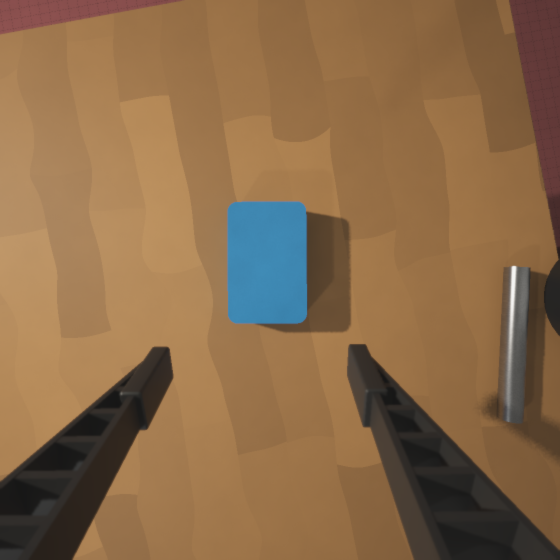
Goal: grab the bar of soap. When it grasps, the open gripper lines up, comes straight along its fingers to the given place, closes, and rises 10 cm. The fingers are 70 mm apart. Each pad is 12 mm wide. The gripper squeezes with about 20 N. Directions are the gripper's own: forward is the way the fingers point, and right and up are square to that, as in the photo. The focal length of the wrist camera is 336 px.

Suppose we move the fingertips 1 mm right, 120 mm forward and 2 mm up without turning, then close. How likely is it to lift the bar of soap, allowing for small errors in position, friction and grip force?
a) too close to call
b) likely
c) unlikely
b

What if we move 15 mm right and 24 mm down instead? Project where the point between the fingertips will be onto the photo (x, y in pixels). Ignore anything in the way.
[296, 409]

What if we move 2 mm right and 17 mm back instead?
[261, 387]

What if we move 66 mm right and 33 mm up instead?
[436, 280]

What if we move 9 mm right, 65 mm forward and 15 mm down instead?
[282, 322]
